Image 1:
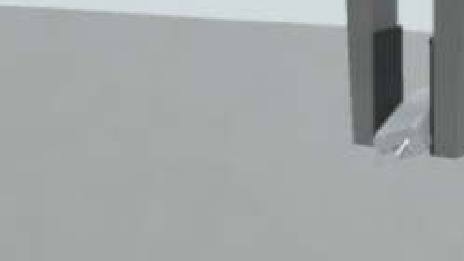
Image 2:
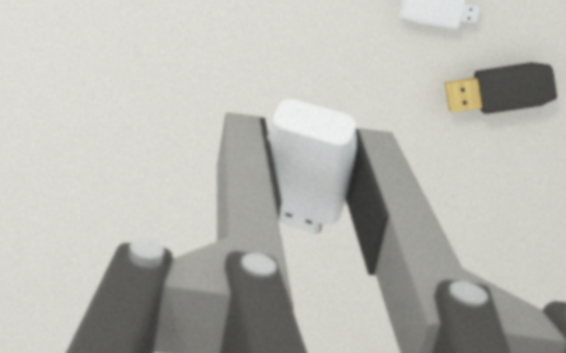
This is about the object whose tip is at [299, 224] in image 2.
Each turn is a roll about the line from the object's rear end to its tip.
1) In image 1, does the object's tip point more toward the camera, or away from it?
Toward
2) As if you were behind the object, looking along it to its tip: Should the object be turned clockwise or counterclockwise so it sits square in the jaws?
Counterclockwise
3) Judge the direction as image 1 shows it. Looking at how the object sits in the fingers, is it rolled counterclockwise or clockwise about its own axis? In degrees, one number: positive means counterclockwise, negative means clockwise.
+19
